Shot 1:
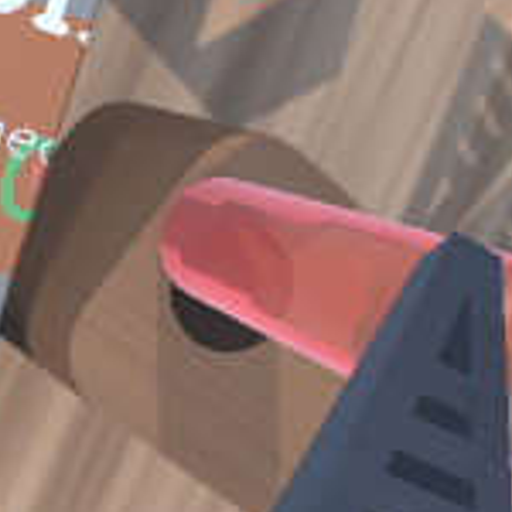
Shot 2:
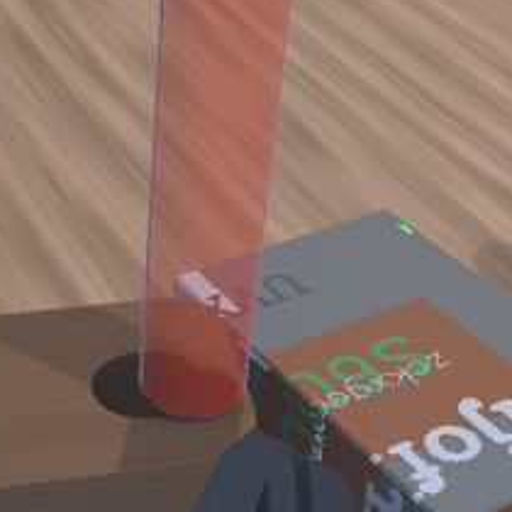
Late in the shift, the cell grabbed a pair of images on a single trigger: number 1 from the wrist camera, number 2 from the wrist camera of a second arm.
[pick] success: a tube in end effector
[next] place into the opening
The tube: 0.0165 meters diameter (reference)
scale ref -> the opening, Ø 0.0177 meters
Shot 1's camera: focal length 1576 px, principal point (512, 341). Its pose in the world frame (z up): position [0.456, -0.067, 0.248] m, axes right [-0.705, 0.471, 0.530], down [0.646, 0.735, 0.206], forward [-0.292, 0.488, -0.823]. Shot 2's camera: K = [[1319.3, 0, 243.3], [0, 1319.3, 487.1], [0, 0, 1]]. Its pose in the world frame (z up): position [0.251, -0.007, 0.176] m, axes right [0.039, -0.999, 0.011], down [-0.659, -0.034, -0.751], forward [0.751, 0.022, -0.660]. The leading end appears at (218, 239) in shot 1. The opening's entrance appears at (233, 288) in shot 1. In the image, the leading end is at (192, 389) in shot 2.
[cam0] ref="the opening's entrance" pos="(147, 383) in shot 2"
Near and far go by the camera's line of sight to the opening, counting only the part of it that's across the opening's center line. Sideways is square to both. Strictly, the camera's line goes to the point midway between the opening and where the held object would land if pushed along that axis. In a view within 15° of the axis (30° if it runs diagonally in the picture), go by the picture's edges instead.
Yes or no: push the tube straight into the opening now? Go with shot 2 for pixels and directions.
No. Tilt the tube's rear end 5 deg left, pivoting on its leading end. Move the tube 6.8 mm left and 2.8 mm away from the camera. Then slide it straight in.
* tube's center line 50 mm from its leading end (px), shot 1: (359, 294)
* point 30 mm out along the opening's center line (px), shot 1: (330, 333)
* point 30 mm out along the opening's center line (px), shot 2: (140, 212)
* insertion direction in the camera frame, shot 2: [-0.01, 0.75, 0.66]
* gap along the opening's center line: 0.8 mm
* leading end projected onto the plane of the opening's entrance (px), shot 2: (192, 393)
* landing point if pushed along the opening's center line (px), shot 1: (216, 238)
